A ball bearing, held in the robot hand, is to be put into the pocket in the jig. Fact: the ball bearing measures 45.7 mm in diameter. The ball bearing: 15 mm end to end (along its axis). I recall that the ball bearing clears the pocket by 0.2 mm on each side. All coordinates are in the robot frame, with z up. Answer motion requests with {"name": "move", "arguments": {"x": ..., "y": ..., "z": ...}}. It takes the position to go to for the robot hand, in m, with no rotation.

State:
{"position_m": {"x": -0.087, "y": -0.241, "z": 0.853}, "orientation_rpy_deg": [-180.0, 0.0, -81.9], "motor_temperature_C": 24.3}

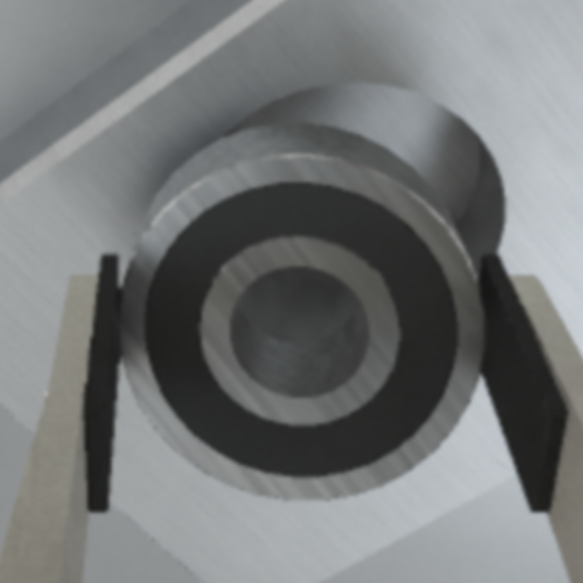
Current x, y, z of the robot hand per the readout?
{"x": -0.087, "y": -0.241, "z": 0.853}
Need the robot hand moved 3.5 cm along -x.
{"name": "move", "arguments": {"x": -0.122, "y": -0.241, "z": 0.853}}
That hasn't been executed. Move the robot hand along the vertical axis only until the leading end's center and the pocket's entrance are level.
{"name": "move", "arguments": {"x": -0.087, "y": -0.241, "z": 0.844}}
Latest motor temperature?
24.3 C
